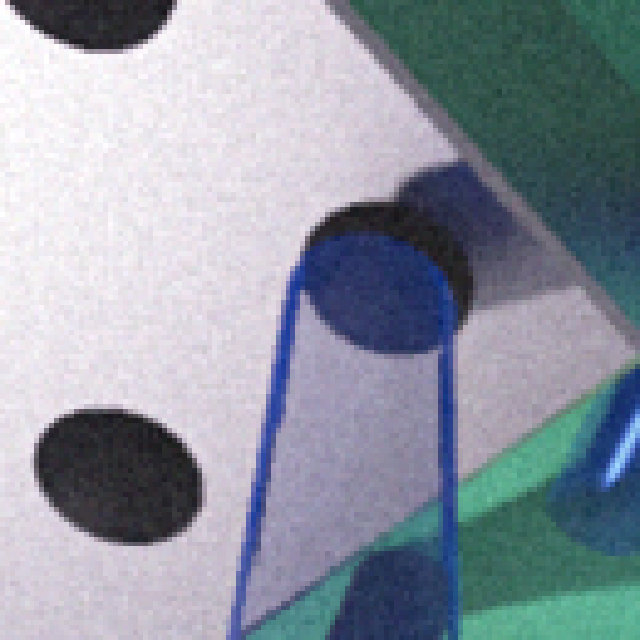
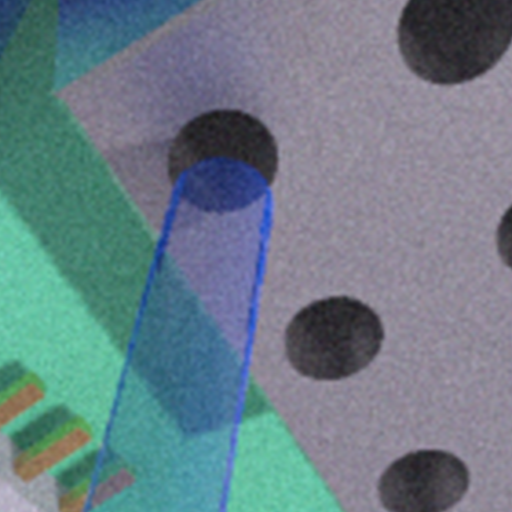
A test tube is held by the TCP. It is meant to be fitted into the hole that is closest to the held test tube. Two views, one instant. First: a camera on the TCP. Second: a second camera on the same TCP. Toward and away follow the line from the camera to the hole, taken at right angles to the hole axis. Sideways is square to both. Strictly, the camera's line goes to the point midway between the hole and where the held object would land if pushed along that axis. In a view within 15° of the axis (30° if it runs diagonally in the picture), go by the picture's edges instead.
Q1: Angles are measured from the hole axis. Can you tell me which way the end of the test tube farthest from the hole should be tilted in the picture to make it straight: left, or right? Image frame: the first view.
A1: Left
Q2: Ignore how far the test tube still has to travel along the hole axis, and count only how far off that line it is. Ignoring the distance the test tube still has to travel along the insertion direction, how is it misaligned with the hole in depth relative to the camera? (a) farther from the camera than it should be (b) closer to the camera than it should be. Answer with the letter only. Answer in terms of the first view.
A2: b
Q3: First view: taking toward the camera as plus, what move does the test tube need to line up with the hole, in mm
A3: -1 mm
